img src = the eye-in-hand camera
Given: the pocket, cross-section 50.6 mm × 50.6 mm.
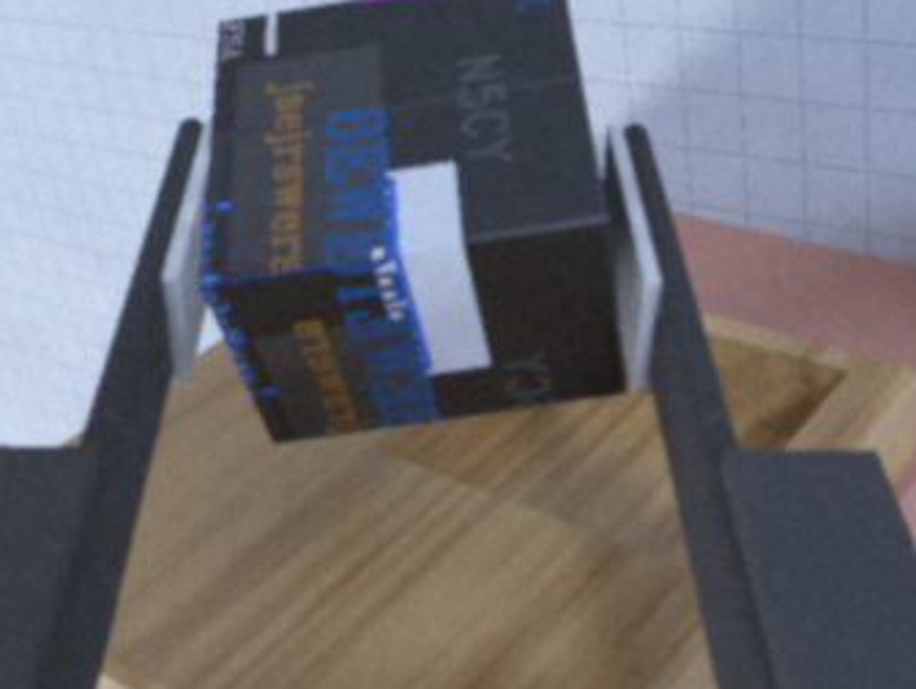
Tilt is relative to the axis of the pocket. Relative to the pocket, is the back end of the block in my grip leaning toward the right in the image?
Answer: No

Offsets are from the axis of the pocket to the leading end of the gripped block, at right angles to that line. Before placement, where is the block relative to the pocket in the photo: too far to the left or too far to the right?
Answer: It's too far to the left.

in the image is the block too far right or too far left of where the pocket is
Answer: too far left

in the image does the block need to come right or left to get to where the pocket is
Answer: right

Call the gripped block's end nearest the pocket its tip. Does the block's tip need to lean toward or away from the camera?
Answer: It needs to lean toward the camera.

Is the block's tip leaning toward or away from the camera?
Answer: It's leaning away from the camera.

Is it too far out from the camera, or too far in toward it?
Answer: Too far out from the camera, 3.1 mm.

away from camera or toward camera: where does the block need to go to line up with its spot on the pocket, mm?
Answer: toward camera, 3.1 mm

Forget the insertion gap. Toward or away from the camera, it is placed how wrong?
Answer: Too far away from the camera
